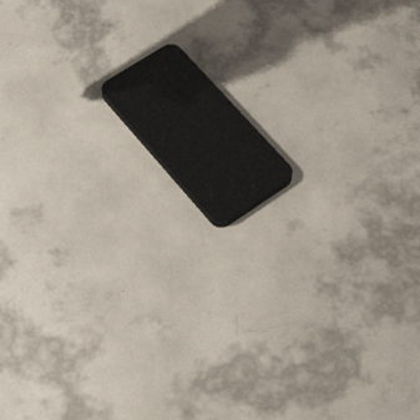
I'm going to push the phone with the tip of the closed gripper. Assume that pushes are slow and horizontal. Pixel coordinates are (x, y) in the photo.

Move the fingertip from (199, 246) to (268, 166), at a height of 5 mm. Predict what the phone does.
It slides, and turns counterclockwise by about 30° (seen from above).
